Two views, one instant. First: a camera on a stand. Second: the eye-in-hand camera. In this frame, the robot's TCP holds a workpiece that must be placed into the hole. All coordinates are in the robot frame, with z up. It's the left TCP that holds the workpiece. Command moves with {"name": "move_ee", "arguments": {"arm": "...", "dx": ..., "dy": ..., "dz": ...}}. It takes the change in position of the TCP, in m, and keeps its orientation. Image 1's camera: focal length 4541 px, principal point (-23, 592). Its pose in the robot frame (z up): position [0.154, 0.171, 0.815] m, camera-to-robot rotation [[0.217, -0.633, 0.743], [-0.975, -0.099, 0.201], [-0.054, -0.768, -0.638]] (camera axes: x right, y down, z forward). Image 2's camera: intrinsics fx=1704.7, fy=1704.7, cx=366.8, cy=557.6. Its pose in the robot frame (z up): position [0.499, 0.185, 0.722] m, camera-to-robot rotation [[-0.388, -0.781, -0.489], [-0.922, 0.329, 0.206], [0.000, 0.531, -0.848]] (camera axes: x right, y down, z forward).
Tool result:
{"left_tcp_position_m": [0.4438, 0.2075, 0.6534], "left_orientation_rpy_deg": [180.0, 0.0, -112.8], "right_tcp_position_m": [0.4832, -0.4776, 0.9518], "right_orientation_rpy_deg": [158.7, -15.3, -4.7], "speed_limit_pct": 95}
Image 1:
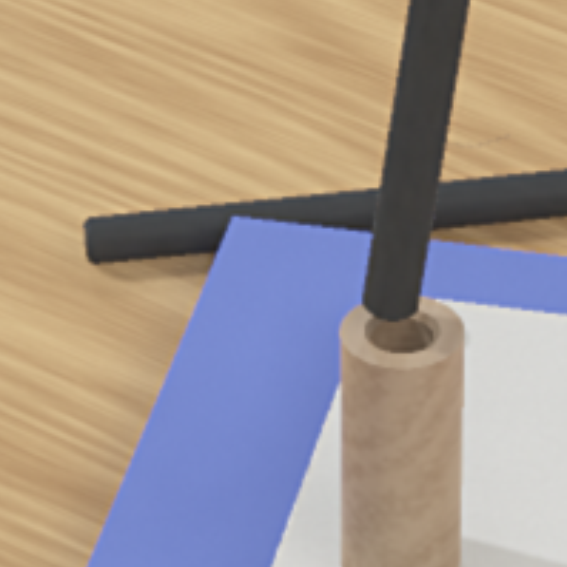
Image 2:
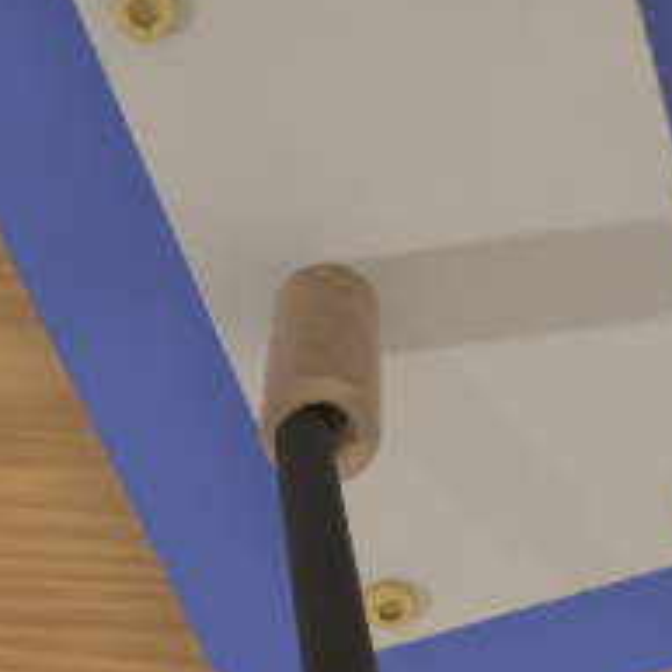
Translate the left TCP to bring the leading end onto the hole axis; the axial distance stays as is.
{"name": "move_ee", "arguments": {"arm": "left", "dx": -0.0009, "dy": -0.0012, "dz": 0.0000}}

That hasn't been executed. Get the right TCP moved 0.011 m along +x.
{"name": "move_ee", "arguments": {"arm": "right", "dx": 0.0110, "dy": 0.0000, "dz": 0.0000}}
